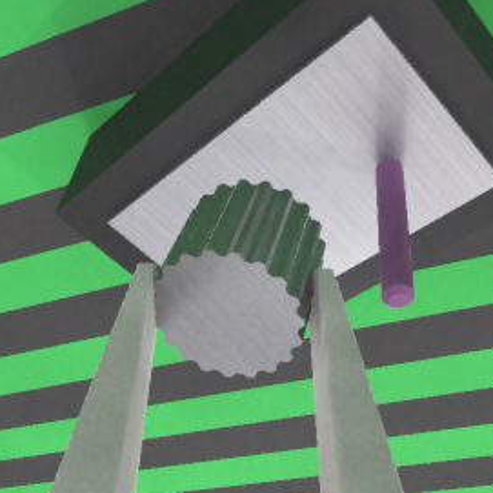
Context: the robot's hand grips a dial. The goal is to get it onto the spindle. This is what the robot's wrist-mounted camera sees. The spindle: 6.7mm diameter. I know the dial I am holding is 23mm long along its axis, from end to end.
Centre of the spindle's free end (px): [398, 301]
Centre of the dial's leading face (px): [255, 242]
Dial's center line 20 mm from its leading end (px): [229, 306]
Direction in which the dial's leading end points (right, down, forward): [0.26, -0.61, 0.75]
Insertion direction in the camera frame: [0.12, -0.71, 0.70]
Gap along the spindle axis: 5.1 mm
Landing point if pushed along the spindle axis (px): [257, 225]
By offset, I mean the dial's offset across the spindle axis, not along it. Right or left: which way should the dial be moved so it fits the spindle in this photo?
right
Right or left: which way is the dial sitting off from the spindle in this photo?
left
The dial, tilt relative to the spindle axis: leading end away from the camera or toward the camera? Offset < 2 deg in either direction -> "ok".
Away
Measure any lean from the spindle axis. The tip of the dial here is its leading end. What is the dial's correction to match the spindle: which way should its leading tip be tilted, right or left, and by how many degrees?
Left, 7 degrees
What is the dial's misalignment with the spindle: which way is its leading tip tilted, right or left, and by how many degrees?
Right, 7 degrees
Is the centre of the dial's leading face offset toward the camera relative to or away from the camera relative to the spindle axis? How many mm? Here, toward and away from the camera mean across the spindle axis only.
Toward, 19.2 mm
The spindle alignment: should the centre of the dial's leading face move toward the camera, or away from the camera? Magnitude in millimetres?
Away, 19.2 mm
